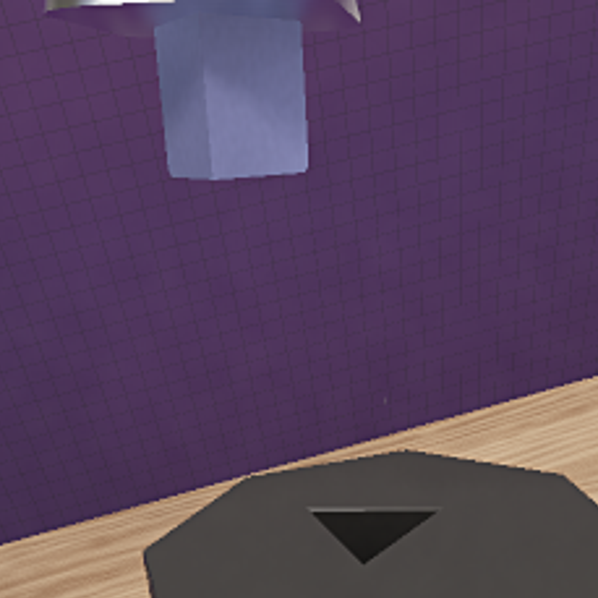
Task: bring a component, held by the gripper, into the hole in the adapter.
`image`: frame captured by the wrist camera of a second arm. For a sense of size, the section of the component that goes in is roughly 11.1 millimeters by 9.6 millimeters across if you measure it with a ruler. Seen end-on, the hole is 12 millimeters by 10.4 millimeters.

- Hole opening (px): (370, 526)
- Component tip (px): (230, 176)
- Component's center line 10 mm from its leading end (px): (218, 26)
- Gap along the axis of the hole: 30.0 mm
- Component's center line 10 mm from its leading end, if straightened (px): (214, 26)
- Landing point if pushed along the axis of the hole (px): (268, 530)
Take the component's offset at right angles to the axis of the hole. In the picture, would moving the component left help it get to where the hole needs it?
No
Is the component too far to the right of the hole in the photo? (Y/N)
N
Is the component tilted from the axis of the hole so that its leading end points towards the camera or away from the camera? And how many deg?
7.7° towards
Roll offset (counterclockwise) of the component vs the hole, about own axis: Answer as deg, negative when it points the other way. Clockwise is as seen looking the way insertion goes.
0.8
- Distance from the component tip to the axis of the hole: 9.2 mm
